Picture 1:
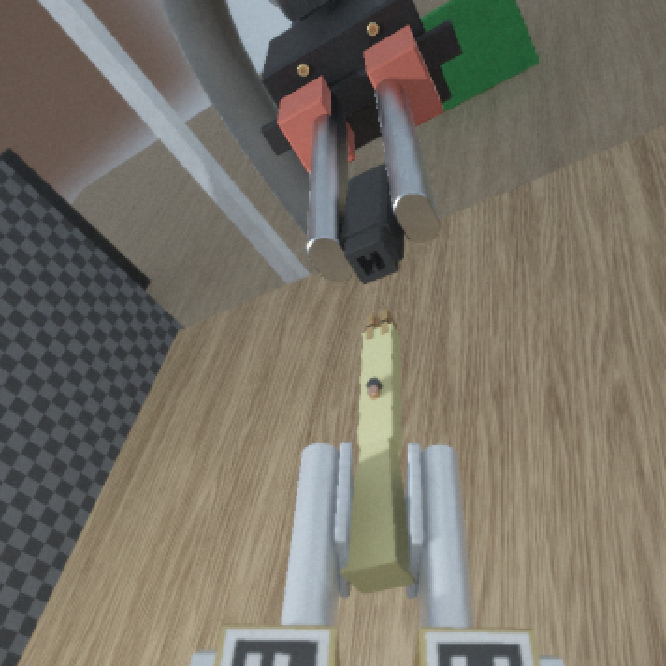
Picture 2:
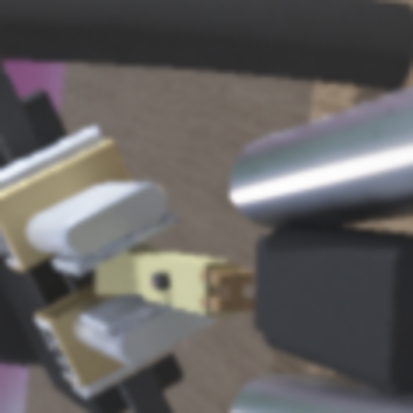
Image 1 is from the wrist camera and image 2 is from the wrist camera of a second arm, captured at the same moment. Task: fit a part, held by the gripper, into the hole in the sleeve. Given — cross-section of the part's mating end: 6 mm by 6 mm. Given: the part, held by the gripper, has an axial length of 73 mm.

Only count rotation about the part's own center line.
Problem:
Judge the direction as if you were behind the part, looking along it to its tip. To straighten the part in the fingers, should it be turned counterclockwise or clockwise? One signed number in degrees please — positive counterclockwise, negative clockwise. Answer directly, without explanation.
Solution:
-26
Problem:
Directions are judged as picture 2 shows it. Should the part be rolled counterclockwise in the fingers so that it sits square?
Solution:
yes
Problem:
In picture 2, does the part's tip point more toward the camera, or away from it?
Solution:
toward
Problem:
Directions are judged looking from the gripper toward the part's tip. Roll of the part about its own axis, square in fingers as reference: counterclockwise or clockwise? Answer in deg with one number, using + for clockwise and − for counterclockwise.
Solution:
-26
